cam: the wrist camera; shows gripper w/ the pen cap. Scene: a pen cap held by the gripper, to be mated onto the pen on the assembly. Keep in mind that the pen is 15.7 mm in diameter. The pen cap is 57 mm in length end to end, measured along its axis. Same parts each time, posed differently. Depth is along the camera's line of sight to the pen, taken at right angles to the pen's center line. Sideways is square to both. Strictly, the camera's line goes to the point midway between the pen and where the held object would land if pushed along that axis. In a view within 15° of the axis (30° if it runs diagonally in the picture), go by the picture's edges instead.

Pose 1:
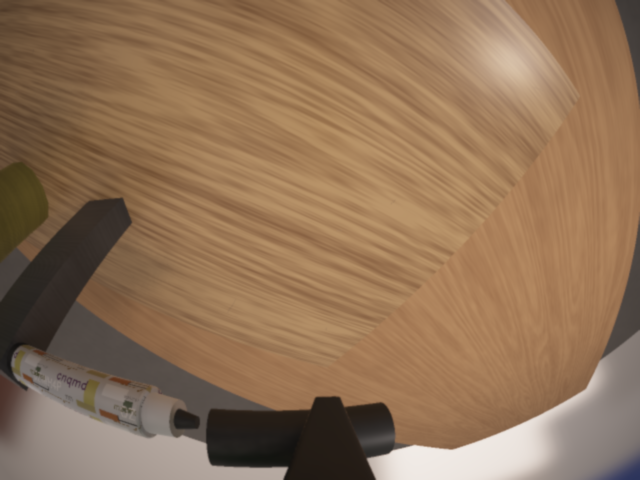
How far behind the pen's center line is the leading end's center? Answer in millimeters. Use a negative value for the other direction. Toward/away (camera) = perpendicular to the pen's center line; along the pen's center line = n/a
-3
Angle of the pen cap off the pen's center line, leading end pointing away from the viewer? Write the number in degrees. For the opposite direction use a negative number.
-10.4
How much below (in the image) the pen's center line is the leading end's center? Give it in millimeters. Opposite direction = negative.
+4

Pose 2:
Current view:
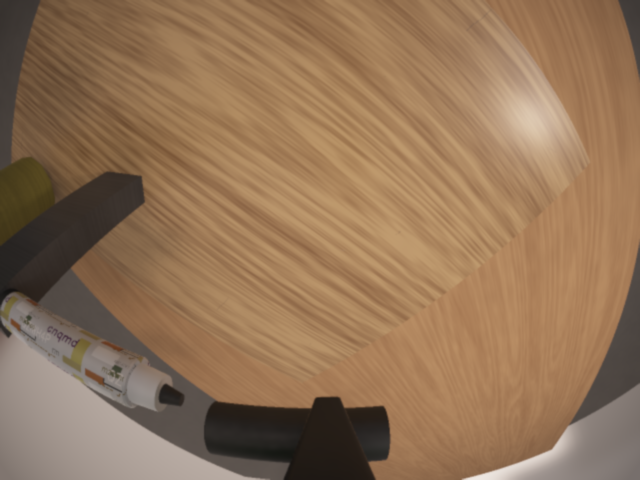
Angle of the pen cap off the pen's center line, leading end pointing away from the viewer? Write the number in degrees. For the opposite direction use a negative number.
+7.5
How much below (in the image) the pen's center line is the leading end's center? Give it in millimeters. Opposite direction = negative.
+6

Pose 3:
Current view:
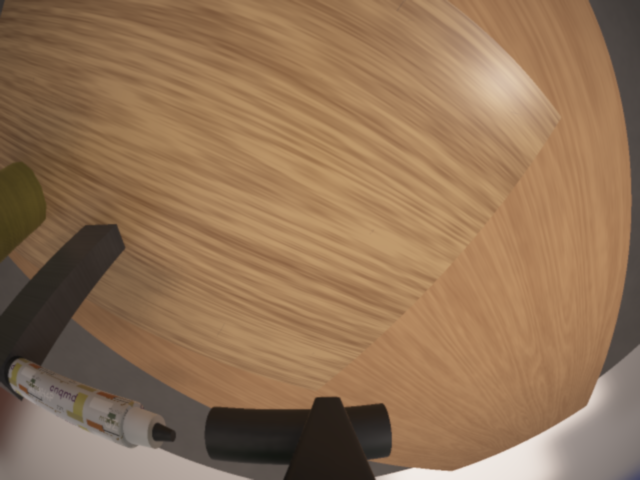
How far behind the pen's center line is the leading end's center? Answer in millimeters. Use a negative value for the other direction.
-5
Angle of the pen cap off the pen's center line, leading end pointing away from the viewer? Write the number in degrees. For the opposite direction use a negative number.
-0.9
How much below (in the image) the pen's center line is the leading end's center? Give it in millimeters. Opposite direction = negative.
-4

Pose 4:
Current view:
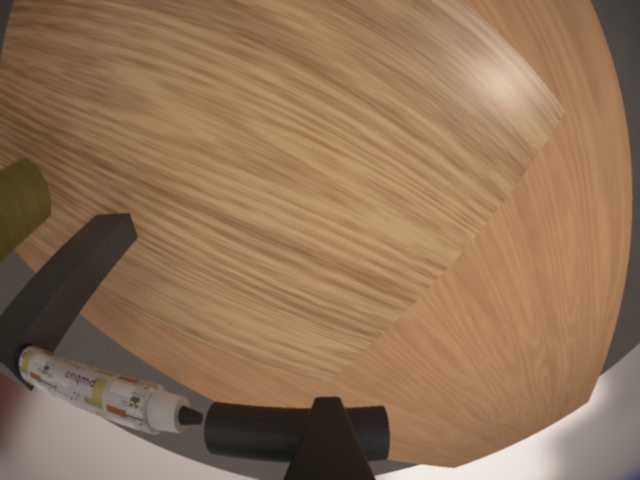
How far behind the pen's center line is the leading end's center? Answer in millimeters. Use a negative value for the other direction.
-1
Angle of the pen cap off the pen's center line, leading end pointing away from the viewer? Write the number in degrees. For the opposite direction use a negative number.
+0.9
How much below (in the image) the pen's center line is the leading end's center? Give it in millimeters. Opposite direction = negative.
+3

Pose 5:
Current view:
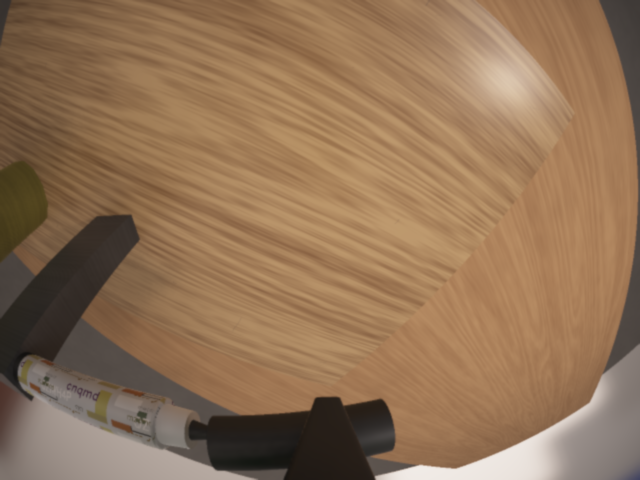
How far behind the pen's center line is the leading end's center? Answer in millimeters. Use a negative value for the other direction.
-1
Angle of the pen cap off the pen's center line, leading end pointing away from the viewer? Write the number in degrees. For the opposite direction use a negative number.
-3.7
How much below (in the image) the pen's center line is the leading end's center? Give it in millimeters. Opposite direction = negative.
+3

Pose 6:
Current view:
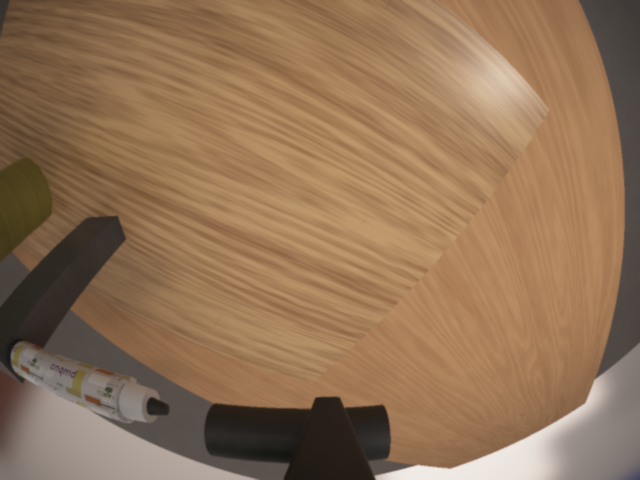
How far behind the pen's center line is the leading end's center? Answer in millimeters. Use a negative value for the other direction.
-5
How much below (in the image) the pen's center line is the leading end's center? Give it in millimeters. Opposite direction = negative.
+4

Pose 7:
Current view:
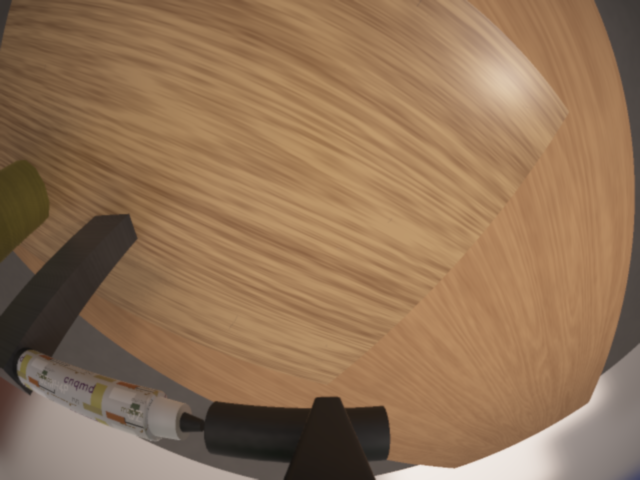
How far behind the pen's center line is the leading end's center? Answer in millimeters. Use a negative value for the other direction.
0
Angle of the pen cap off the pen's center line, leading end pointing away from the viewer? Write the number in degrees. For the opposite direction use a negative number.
0.0
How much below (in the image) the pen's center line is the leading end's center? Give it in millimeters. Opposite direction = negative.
0

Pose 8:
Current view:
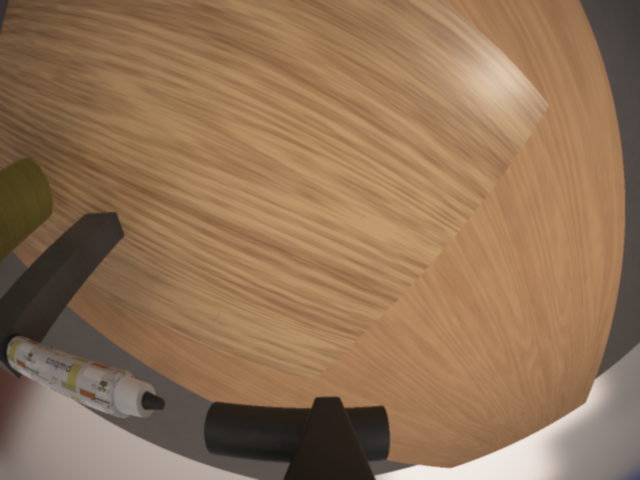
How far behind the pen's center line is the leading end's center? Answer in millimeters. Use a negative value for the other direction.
-2
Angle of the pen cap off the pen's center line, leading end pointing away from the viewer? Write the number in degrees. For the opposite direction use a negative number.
+0.7
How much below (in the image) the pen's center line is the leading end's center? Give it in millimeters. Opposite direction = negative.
+5
